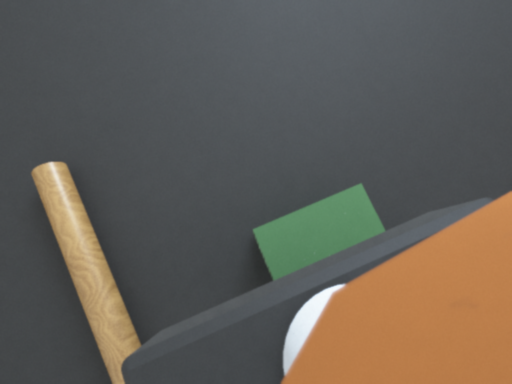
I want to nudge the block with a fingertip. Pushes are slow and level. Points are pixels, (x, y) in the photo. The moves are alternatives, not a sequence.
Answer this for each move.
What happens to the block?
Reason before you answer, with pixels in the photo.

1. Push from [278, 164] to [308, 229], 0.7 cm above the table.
Center of mass: [315, 236]
The line of the push goes through the center of mass.
That leaves almost no lever to turn it.
Answer: It slides along with almost no turn.

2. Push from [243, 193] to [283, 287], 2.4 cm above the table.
Center of mass: [315, 236]
Looking along the push, its line passes 2.9 cm right of the center of mass.
Pushing on the right turns it counterclockwise.
Answer: It slides, and turns counterclockwise by about 55° (seen from above).
